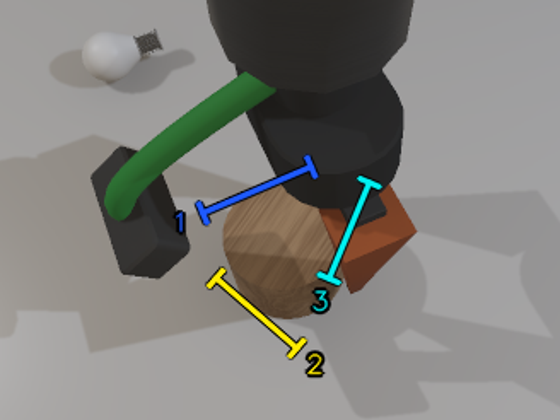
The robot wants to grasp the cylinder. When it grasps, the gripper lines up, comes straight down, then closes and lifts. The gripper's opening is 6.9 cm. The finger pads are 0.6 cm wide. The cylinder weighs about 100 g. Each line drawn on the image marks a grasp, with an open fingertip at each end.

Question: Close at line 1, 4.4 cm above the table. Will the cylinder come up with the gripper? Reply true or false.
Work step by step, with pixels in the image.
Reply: Open fingertips: (202, 213) and (311, 166)
Way in: clear.
The fingers overlap it by 0.2 cm from their tips.
They meet a corner or a slope.
That's too steep for friction to hold.
Answer: false
